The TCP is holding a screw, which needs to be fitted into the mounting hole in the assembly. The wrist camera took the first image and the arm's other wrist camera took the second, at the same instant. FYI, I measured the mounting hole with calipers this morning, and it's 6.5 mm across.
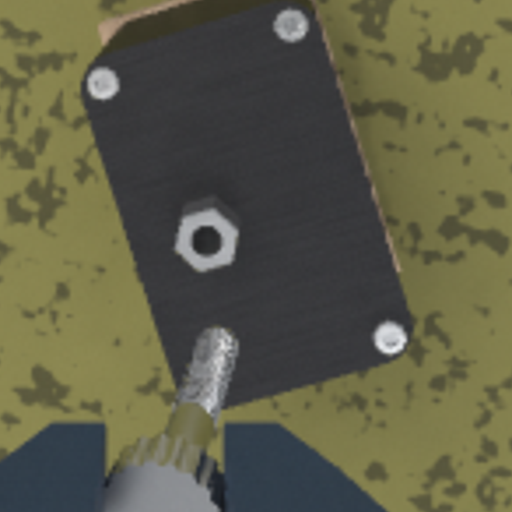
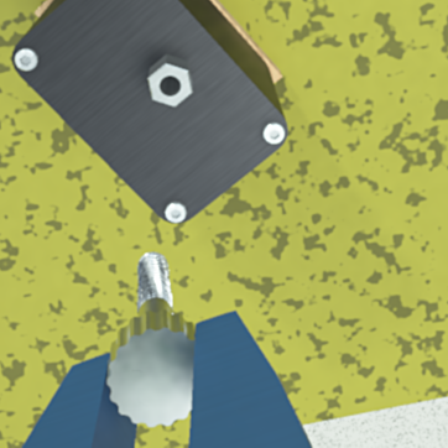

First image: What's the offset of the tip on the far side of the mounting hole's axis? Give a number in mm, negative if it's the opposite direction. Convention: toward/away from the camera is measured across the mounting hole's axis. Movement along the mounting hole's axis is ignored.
-9
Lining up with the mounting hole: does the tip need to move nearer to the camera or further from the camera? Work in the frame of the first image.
further
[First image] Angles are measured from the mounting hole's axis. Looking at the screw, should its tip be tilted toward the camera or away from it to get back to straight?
away
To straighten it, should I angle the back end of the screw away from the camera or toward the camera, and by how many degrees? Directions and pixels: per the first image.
Toward the camera, 9 degrees
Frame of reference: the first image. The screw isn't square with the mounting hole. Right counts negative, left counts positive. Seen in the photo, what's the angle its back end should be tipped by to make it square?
-7°
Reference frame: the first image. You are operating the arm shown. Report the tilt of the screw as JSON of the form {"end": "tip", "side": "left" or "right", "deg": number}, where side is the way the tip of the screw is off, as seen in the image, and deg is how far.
{"end": "tip", "side": "right", "deg": 7}
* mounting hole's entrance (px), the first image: (206, 241)
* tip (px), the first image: (218, 345)
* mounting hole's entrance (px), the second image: (170, 86)
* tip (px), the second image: (152, 266)
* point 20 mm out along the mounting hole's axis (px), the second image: (167, 112)
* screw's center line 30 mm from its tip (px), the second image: (157, 347)
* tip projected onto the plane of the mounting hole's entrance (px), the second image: (166, 117)
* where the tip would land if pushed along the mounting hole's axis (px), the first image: (230, 199)
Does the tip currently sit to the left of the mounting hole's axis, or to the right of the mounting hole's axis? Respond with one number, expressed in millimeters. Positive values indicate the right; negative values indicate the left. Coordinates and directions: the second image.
0
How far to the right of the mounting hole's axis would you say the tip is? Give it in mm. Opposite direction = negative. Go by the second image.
0
